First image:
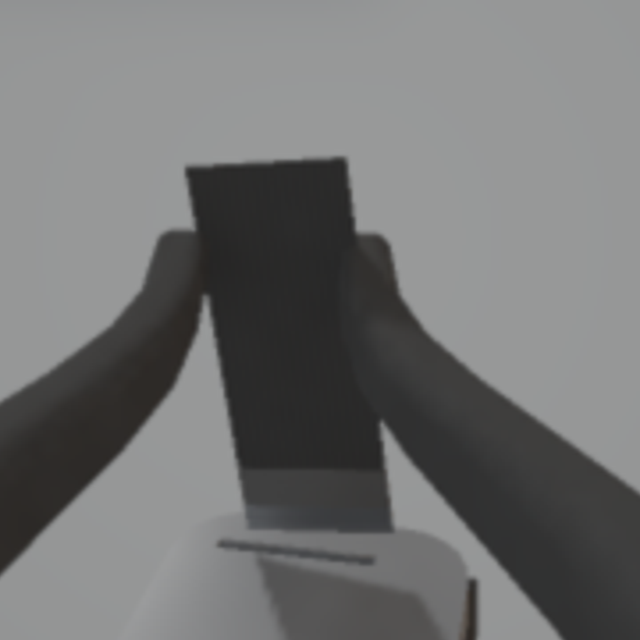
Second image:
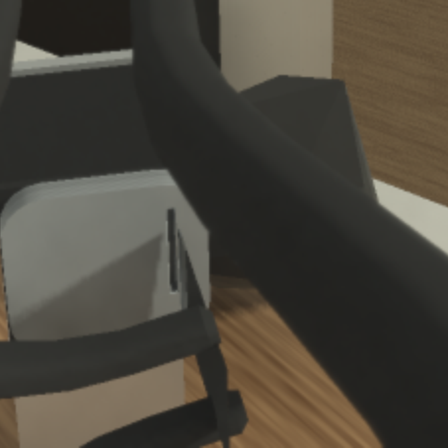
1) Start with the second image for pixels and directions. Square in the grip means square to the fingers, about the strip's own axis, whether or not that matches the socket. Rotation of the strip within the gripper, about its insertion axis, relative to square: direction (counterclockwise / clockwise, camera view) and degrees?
clockwise, 15°
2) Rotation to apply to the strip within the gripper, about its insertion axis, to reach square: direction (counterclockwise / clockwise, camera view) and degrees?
counterclockwise, 15°
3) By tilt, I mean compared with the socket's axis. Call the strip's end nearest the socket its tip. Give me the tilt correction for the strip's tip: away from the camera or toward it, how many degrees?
Toward the camera, 6°
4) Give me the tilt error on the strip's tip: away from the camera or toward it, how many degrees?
Away from the camera, 6°
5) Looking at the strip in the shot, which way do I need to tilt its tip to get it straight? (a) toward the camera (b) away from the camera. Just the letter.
a
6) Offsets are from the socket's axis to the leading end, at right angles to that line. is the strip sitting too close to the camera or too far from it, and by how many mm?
too far from the camera, 3 mm
